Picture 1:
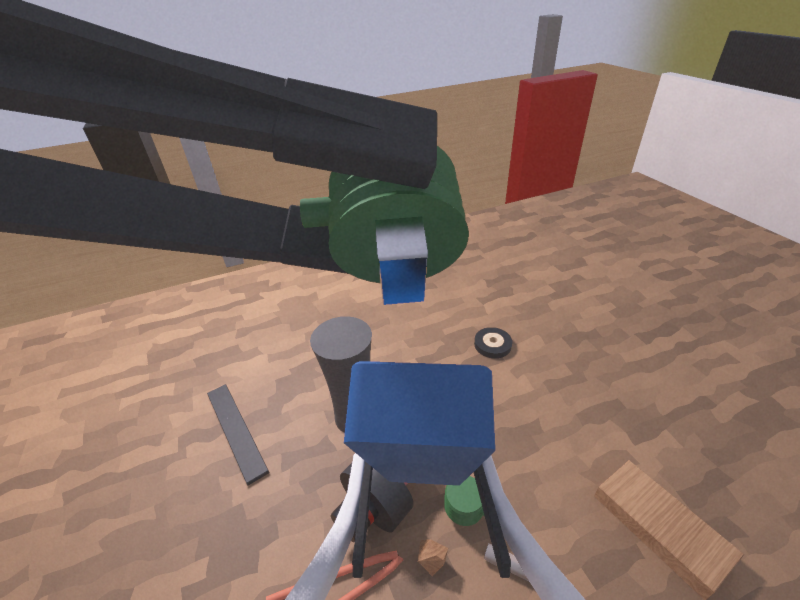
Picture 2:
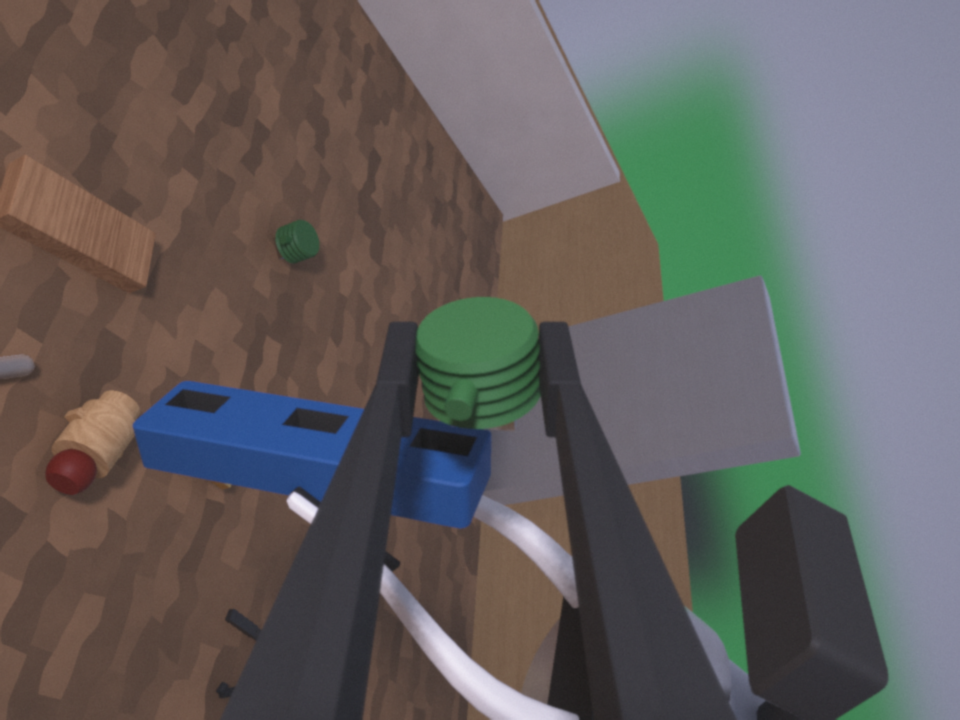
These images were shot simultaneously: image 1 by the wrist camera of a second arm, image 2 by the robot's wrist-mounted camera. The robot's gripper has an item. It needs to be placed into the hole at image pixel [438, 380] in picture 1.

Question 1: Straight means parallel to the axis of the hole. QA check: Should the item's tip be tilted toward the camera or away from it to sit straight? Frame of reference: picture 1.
The tip should be tilted 4° away from the camera.
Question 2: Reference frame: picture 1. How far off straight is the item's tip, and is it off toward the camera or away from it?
4°, toward the camera
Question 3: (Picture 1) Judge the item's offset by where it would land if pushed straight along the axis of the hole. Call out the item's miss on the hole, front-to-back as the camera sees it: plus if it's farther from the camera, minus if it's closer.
-15.2 mm
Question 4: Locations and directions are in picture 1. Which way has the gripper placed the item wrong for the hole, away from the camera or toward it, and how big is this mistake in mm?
Toward the camera, 15.2 mm.
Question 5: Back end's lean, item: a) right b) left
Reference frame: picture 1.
b
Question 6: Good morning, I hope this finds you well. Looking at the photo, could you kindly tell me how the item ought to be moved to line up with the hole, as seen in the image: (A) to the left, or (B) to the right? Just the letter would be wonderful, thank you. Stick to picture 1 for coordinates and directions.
B
